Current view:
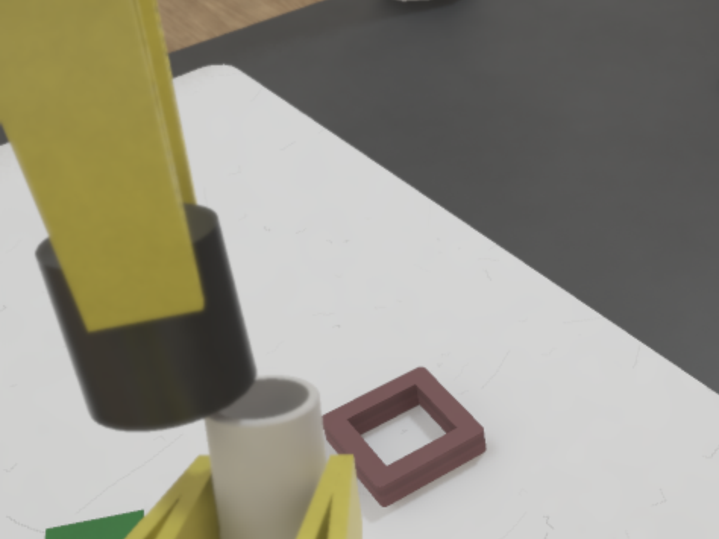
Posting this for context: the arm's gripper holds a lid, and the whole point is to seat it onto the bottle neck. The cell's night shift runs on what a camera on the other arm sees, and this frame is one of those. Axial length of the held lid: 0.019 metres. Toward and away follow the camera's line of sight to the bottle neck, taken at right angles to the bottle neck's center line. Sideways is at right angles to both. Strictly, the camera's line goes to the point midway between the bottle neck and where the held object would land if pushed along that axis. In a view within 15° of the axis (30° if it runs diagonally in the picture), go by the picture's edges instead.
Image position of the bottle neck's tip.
x=261, y=398
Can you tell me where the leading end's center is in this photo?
x=174, y=390
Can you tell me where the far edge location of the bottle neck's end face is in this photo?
x=256, y=375
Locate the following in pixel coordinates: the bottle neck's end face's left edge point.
x=202, y=406
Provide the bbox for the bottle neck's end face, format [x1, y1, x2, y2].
[202, 374, 319, 424]
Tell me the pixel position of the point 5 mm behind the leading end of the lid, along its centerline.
x=163, y=351
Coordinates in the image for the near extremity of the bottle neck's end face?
x=267, y=423
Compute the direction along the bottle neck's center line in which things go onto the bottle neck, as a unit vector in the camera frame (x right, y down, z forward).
[-0.02, 0.91, 0.41]
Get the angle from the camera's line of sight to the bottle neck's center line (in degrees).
64°
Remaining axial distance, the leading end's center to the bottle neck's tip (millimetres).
2.3 mm
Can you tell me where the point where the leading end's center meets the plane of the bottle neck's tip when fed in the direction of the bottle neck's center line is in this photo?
x=177, y=408
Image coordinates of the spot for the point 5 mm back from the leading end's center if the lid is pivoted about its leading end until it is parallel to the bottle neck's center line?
x=168, y=350
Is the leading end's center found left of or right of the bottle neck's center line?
Left
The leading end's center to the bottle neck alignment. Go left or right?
Right
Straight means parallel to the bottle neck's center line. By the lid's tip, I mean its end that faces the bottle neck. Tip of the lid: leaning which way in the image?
Right
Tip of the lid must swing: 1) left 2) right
1
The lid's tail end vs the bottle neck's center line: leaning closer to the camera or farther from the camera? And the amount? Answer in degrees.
Closer, 1°
